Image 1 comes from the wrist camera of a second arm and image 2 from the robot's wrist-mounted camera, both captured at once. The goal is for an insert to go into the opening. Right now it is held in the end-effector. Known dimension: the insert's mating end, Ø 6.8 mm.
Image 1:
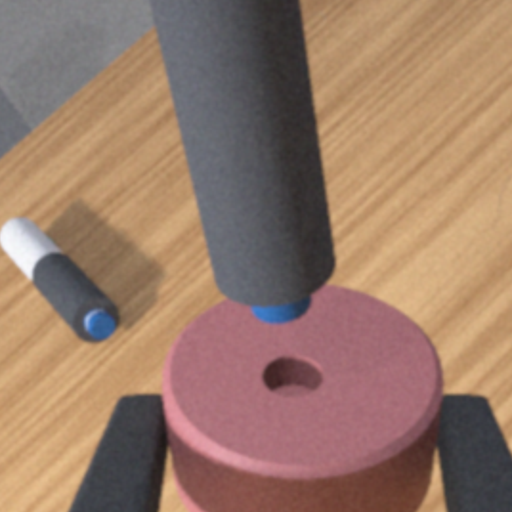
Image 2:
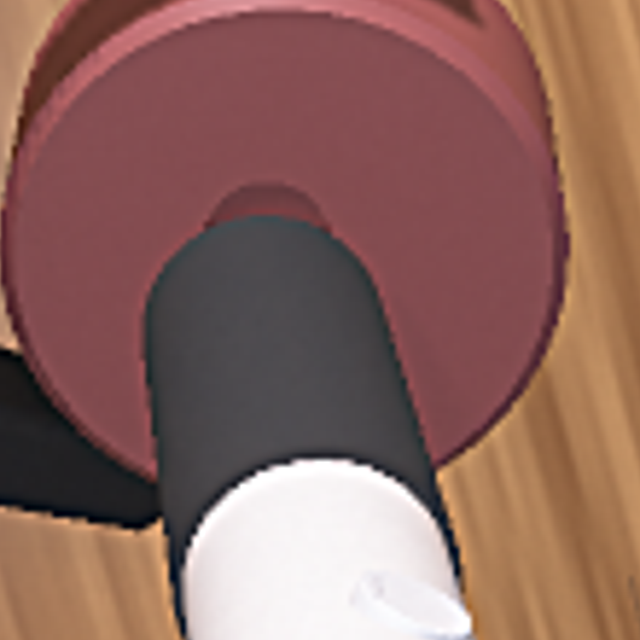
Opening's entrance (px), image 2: (267, 239)

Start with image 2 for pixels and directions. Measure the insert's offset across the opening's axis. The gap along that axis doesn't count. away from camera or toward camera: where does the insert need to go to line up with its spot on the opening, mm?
away from camera, 1.4 mm
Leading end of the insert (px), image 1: (282, 305)
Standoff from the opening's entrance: 11.6 mm

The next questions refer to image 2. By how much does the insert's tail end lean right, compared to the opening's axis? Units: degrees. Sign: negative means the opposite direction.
5
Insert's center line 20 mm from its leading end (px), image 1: (252, 144)
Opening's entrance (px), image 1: (292, 375)
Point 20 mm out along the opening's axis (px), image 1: (291, 237)

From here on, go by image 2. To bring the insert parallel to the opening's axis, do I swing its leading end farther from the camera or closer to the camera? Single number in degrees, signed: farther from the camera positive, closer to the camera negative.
-6

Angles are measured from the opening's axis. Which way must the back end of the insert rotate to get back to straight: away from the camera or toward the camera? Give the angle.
Away from the camera, 6°
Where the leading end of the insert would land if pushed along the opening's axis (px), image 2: (259, 217)
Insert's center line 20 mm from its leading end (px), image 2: (284, 431)
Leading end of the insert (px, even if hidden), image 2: (257, 302)
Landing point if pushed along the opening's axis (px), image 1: (283, 381)
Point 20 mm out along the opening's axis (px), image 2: (263, 393)

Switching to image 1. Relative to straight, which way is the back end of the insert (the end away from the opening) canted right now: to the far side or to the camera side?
Far side

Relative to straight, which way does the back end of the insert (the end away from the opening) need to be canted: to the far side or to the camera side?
Camera side
